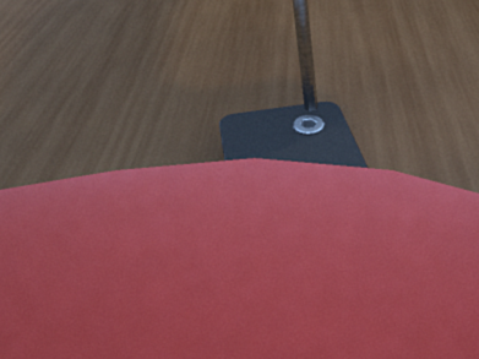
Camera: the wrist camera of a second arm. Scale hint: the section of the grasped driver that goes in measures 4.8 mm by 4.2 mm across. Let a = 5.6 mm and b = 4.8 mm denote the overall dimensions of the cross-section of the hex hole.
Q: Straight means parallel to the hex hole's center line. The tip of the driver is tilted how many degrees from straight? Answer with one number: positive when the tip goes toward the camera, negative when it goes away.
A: +7°
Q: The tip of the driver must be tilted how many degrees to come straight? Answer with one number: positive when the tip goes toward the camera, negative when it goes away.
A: -7°
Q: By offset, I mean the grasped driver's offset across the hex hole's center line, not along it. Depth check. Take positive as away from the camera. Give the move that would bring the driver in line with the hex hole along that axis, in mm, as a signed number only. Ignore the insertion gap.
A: -6.3
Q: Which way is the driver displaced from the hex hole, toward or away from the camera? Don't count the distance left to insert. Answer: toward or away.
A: away
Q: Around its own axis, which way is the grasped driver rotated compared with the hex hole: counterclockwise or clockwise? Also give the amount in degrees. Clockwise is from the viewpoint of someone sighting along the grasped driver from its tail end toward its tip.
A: Hard to tell from this view: somewhere between 19° clockwise and 16° counterclockwise. I'd look again from closer, or from another side.
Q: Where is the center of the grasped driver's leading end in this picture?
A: (311, 108)
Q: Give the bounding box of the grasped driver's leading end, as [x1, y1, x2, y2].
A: [304, 105, 317, 111]
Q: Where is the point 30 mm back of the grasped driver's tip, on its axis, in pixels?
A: (302, 25)
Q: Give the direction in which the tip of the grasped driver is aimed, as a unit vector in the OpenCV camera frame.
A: [0.09, 0.86, 0.50]
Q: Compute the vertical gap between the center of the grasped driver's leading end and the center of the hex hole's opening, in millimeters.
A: 1.7 mm
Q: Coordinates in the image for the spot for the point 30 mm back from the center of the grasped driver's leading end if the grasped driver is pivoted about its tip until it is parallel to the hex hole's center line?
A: (309, 30)
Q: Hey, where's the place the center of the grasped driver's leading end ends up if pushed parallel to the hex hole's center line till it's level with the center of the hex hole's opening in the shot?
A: (311, 112)
